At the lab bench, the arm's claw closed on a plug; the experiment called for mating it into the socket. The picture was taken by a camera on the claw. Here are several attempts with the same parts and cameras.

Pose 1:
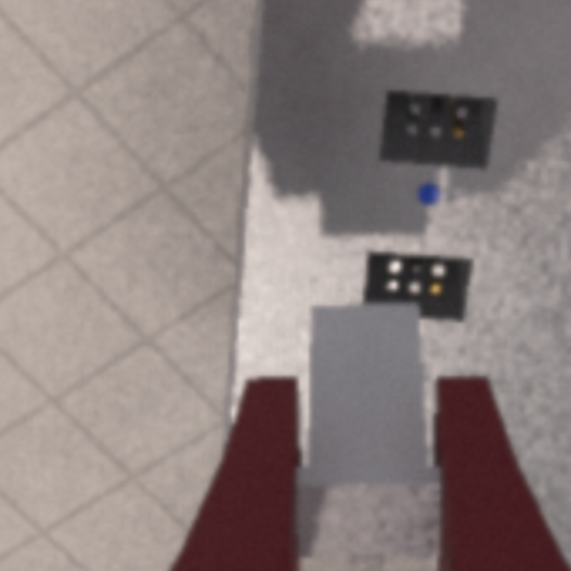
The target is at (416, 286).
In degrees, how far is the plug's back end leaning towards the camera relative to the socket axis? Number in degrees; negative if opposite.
0

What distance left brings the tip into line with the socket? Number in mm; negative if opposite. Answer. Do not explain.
-4.7

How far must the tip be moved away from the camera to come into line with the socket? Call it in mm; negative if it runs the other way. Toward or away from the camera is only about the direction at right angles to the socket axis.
3.1

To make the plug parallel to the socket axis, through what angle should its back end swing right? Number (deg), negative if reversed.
0

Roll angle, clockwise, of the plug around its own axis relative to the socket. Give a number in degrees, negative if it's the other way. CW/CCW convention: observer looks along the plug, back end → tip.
-6

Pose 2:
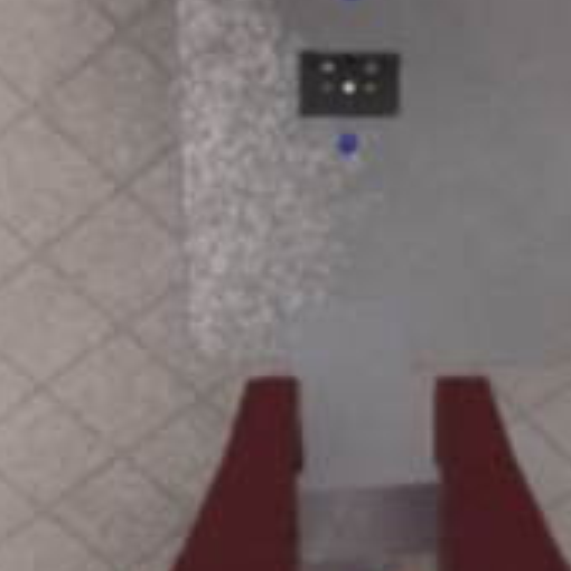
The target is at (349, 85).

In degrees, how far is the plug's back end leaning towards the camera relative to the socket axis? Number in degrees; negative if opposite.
0

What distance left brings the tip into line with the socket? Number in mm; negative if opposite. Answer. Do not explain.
-0.3

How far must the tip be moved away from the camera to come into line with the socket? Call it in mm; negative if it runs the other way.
-8.8

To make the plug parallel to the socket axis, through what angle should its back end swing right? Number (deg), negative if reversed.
-4

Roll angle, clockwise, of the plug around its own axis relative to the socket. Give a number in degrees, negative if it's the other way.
-3

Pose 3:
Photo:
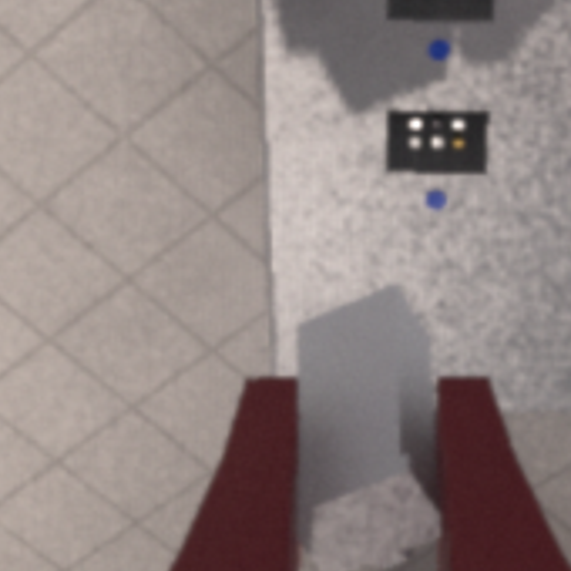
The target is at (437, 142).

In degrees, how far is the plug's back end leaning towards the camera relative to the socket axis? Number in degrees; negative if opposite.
0

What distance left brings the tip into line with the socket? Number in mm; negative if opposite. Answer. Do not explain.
-5.7

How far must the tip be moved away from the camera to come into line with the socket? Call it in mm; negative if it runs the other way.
-4.0

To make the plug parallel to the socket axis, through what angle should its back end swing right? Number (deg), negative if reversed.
-3

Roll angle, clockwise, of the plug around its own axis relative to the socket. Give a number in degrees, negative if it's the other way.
-28

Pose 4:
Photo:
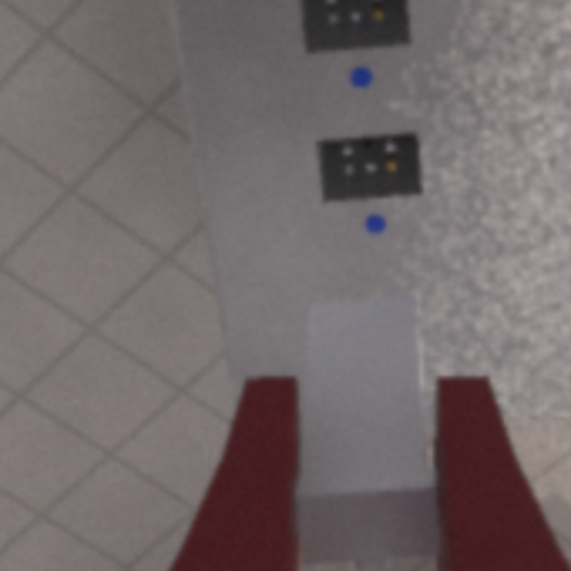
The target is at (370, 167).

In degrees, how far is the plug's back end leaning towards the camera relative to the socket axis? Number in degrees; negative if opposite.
0

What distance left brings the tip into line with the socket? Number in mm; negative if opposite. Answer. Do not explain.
-0.9

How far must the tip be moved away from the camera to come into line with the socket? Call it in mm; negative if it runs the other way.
-1.1

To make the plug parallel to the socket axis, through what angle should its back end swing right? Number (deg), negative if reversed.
1

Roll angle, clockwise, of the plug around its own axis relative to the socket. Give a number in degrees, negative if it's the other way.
0
